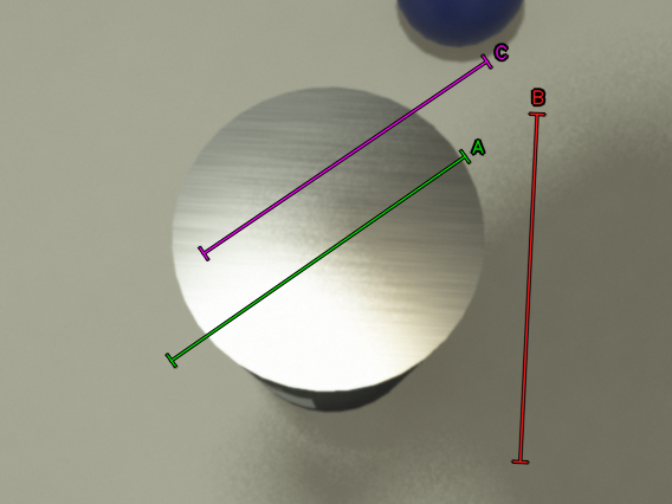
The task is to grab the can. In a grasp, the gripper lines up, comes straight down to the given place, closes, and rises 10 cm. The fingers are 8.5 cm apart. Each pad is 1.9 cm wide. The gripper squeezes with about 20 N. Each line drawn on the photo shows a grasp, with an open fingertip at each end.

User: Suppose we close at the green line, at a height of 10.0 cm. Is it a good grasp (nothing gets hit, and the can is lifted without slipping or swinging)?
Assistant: Yes.
